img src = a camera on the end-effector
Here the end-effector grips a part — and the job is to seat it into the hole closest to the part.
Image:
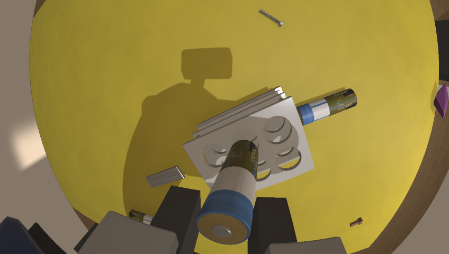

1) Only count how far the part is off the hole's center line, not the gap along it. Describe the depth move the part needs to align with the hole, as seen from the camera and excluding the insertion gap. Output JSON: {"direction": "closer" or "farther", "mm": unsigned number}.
{"direction": "closer", "mm": 2.5}

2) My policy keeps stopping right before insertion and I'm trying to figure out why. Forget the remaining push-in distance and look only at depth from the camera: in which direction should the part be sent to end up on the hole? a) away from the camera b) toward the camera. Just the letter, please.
b

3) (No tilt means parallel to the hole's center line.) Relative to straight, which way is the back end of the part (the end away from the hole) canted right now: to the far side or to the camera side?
Camera side

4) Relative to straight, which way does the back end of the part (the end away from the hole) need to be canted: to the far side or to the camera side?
Far side

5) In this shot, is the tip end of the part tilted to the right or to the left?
It's tilted to the right.

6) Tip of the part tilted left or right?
Right
